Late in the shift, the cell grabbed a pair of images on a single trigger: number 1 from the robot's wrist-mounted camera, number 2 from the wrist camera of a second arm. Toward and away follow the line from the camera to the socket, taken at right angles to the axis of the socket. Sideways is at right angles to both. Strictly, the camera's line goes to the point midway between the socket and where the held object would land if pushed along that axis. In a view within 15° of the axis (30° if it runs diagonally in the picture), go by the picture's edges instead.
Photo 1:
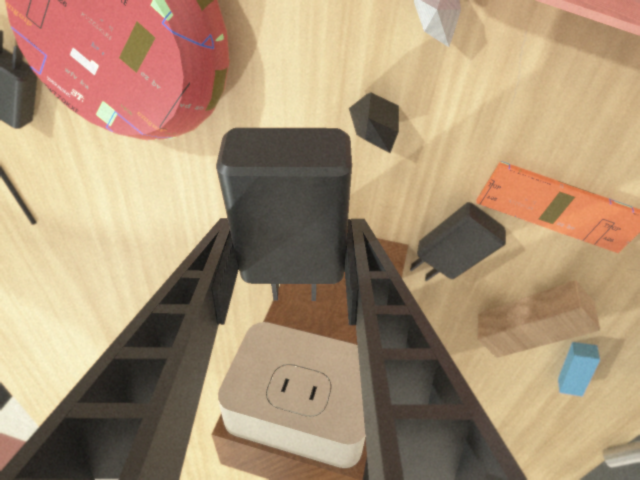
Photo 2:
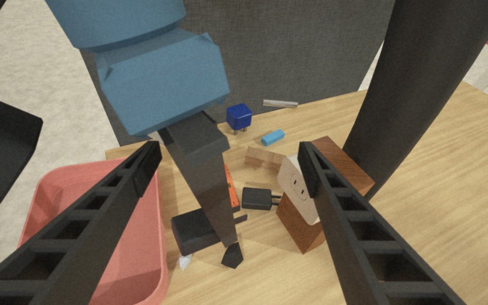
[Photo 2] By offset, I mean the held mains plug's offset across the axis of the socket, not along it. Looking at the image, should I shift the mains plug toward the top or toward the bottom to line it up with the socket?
Shift it toward the top of the image.
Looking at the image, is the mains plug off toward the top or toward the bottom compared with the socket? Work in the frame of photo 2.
It's off toward the bottom of the image.
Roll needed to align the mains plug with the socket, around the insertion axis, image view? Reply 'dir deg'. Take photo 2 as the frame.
cw 16
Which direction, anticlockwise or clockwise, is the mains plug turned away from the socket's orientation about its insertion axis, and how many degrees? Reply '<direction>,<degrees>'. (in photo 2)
anticlockwise,16
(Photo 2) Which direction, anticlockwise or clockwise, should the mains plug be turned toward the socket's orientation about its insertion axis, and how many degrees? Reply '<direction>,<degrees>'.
clockwise,16
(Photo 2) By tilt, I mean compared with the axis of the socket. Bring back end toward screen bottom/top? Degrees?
Toward screen bottom, 3°
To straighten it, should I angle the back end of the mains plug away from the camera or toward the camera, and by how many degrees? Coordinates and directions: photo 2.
Away from the camera, 6 degrees
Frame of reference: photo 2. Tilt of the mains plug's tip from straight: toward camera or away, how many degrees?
Away, 6°
